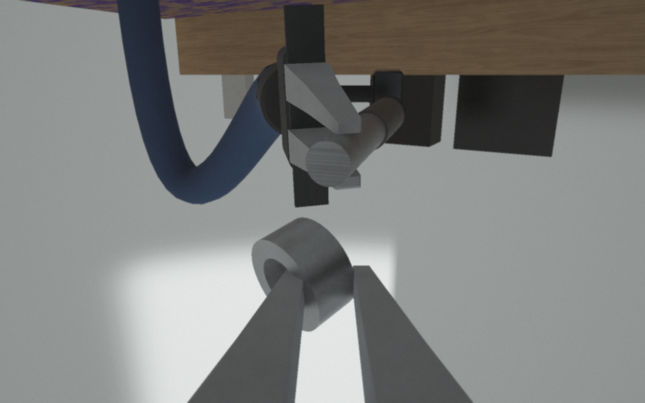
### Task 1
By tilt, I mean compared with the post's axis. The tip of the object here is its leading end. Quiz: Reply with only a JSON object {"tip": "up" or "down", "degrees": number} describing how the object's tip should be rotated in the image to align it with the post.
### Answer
{"tip": "down", "degrees": 10}

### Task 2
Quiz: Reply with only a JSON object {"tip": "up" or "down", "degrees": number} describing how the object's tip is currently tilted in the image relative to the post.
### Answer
{"tip": "up", "degrees": 10}

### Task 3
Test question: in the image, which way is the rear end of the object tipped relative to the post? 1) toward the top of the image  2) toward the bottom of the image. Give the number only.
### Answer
2

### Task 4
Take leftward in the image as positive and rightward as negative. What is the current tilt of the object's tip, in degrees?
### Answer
-27°

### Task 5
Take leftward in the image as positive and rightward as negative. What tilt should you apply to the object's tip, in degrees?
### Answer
27°

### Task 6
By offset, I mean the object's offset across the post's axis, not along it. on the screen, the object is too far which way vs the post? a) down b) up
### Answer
a

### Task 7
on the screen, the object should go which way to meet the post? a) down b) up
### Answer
b

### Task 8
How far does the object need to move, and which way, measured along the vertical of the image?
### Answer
33 mm toward the top

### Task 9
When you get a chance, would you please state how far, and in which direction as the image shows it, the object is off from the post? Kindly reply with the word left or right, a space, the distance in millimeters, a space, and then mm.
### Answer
right 3 mm

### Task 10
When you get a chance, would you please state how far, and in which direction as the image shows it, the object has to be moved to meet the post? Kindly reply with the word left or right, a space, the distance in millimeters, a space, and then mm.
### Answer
left 3 mm

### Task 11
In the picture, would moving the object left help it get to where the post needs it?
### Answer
Yes
